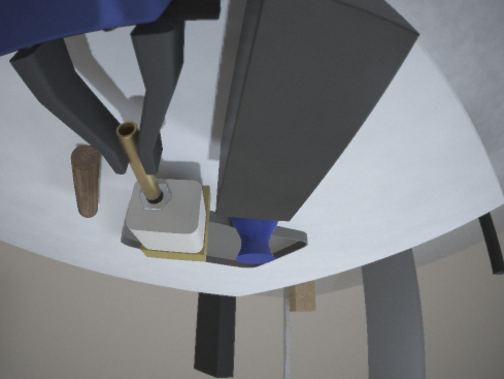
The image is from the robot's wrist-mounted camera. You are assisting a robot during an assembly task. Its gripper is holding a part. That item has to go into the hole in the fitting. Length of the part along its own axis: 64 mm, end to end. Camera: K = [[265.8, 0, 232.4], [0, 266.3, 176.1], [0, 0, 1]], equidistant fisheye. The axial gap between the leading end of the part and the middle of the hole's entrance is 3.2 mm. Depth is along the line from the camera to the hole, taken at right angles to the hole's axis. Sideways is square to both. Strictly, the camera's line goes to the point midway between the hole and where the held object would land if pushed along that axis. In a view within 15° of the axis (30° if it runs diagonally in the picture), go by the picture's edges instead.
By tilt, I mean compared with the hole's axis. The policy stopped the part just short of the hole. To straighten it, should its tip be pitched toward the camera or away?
Its tip should be pitched toward the camera.

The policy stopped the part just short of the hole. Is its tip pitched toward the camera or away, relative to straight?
Its tip is pitched away from the camera.

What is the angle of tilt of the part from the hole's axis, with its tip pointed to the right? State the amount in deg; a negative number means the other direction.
-1

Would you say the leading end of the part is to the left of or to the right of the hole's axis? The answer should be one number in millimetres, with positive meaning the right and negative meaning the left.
-0.4

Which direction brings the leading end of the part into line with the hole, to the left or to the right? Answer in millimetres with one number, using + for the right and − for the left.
+0.4

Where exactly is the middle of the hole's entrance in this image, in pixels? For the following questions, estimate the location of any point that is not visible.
(154, 195)

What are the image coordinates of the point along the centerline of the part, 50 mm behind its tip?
(133, 147)

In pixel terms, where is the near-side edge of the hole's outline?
(157, 202)

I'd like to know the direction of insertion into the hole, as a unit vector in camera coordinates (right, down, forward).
[-0.02, 0.54, 0.84]

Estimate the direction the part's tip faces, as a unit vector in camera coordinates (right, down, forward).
[-0.05, 0.53, 0.85]

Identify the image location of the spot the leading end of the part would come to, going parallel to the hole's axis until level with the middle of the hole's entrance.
(153, 194)
